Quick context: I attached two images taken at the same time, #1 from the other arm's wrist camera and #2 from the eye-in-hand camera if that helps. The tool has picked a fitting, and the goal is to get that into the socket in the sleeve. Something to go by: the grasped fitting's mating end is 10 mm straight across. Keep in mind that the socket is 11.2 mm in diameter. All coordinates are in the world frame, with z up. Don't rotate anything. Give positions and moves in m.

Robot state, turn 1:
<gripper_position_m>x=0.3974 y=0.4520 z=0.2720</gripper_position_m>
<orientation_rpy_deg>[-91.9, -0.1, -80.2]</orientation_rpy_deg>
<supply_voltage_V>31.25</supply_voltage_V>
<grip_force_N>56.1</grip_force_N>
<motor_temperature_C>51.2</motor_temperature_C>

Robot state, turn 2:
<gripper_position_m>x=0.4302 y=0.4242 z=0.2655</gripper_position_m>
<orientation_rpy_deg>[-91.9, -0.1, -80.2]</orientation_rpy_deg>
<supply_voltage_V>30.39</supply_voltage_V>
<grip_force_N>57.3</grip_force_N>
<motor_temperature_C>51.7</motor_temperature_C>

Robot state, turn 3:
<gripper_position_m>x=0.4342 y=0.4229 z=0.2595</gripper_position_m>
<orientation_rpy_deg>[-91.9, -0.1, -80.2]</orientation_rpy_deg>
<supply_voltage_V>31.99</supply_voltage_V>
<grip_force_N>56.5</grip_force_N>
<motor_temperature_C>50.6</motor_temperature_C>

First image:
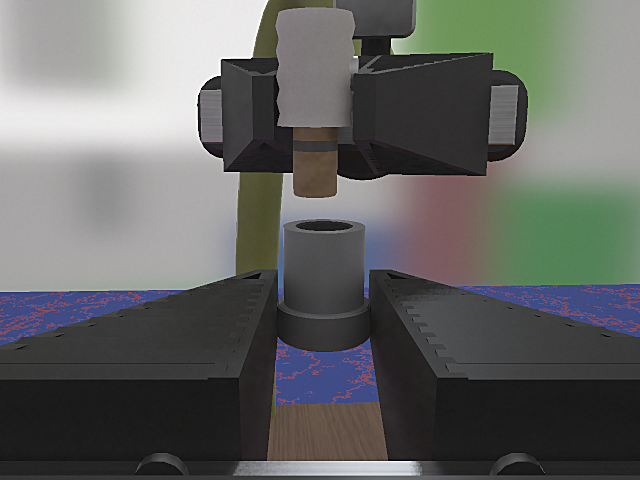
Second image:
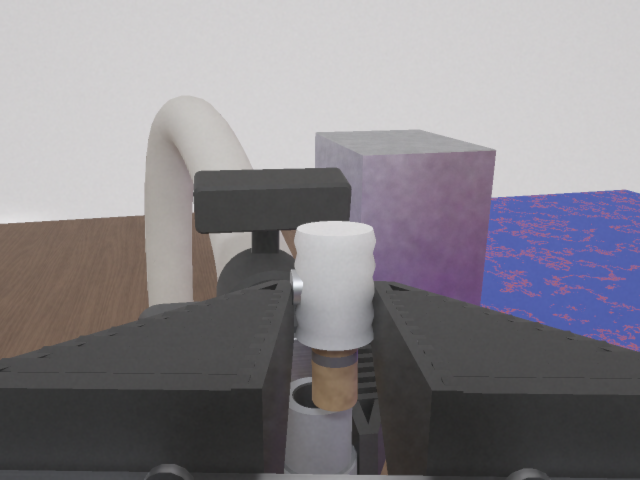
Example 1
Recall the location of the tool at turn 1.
x=0.3974 y=0.4520 z=0.2720
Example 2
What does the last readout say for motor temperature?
50.6 C
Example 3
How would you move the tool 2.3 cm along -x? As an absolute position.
x=0.4112 y=0.4229 z=0.2595
